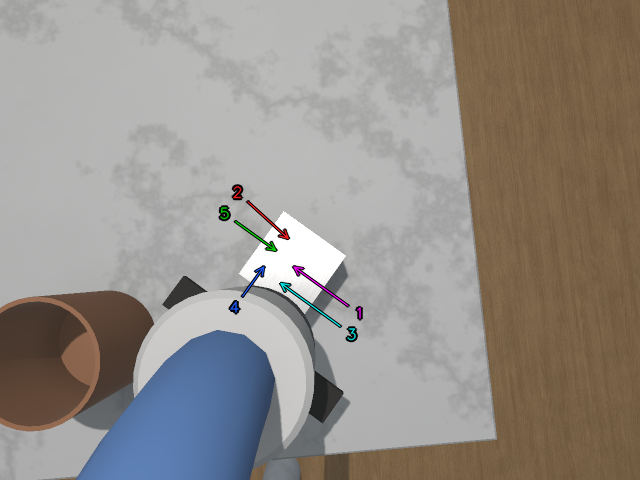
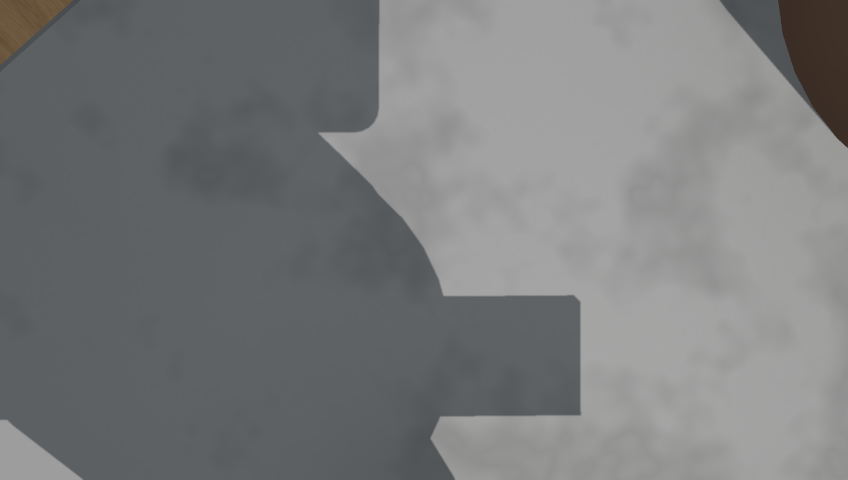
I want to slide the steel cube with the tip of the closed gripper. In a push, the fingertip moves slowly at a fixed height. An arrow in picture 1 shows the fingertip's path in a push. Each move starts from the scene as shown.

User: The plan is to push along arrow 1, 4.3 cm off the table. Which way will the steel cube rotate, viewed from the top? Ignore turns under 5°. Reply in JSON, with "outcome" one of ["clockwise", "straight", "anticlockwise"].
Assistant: {"outcome": "straight"}

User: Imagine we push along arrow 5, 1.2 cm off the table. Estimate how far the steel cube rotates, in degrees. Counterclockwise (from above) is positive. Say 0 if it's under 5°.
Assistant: 0
